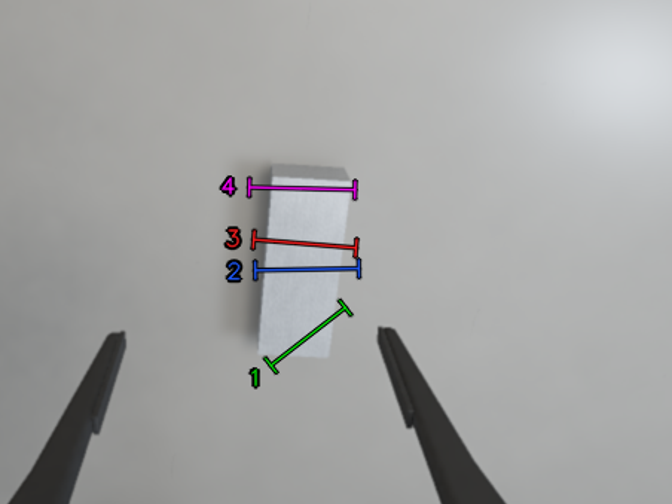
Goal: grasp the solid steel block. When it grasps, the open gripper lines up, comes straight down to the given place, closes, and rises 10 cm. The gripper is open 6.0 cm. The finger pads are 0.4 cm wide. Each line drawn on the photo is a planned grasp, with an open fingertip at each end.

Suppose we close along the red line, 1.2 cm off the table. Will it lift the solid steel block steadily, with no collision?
Yes.
